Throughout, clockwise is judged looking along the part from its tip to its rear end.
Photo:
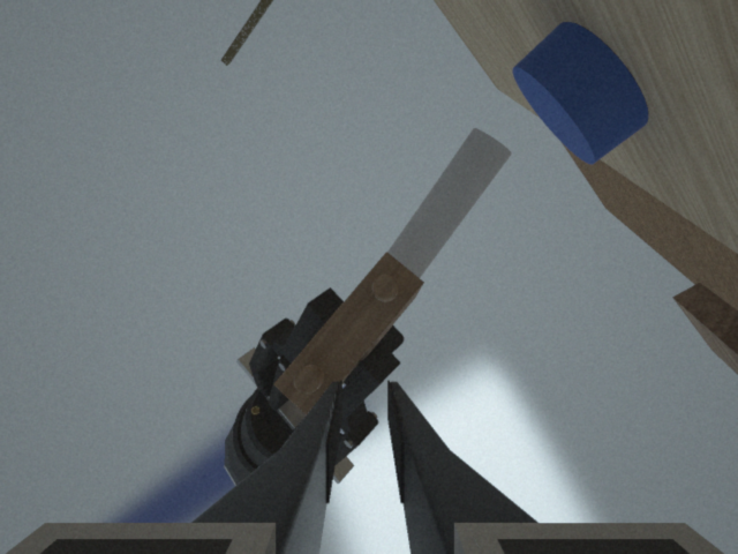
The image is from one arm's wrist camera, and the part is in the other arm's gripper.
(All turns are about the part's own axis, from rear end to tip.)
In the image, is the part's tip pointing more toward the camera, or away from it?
toward

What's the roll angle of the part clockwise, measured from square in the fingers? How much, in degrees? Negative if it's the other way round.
-6

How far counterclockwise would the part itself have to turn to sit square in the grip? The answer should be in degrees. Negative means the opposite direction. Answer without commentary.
-6
